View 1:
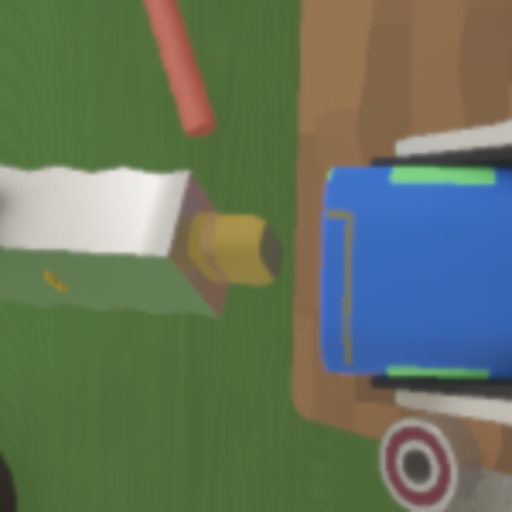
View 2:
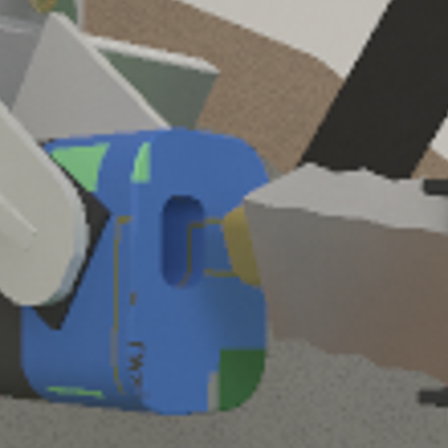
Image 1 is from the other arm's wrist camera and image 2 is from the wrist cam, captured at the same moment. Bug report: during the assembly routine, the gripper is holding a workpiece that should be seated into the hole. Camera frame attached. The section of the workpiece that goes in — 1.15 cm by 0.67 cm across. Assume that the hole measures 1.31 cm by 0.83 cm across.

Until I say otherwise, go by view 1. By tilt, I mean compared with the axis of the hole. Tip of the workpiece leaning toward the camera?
Yes

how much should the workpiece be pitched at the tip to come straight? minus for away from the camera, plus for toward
-8.4°

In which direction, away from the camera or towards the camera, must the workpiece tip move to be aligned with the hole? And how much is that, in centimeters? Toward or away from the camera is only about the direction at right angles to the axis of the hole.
Away, 0.01 cm

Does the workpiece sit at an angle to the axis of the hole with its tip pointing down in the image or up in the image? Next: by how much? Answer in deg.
Down, 1.3°

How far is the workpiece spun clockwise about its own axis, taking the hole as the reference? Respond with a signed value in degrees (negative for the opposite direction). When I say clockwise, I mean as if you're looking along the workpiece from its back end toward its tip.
-26.4

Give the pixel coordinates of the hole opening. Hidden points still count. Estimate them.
x=339, y=237

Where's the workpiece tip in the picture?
x=271, y=251

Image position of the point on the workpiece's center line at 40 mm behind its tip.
x=13, y=238

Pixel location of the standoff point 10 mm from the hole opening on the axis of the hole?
x=267, y=236

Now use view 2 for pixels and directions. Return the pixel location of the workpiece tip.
x=241, y=241

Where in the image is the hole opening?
x=183, y=241

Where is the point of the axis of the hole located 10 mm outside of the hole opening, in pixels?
x=234, y=241

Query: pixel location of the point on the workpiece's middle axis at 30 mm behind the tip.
x=410, y=274

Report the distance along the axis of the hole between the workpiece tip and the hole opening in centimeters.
0.93 cm

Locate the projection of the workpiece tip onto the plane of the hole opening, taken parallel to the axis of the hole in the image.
x=194, y=241

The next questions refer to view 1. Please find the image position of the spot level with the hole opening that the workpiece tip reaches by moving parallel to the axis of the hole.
x=339, y=253

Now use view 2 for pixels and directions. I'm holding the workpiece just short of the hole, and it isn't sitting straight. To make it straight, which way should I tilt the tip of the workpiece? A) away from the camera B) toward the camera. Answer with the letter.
B

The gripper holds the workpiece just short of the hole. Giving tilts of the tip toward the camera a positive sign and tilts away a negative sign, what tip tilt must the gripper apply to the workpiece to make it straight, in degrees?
+1.9°
